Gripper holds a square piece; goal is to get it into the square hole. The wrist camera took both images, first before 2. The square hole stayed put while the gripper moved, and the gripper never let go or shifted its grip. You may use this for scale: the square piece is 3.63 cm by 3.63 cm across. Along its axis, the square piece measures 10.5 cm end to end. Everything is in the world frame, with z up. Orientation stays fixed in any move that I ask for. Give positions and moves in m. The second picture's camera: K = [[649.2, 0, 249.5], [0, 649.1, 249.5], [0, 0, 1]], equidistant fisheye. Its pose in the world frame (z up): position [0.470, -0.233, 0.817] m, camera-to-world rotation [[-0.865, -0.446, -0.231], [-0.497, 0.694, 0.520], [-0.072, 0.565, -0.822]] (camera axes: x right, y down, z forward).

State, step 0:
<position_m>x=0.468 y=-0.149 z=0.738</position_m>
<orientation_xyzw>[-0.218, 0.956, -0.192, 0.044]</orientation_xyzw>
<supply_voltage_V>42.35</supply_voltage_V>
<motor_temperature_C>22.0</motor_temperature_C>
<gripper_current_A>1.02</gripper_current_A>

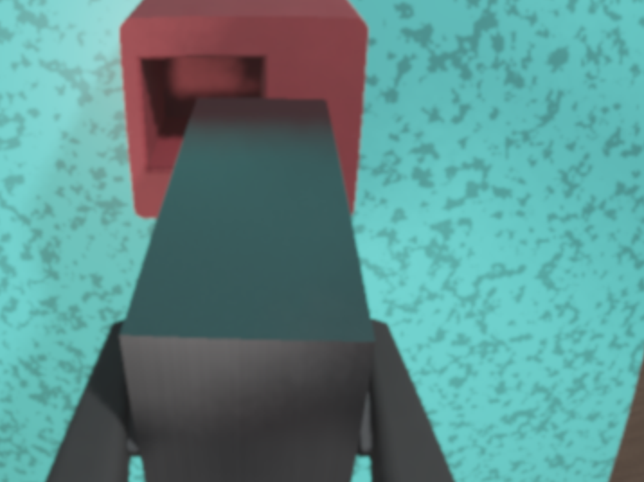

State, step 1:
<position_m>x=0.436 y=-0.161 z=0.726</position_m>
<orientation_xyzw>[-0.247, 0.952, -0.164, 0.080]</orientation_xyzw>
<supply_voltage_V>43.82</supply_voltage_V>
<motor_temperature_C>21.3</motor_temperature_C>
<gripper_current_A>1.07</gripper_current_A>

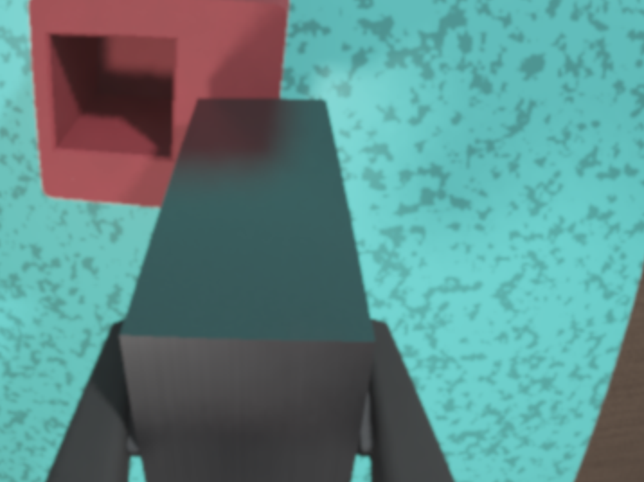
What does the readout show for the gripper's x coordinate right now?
0.436 m
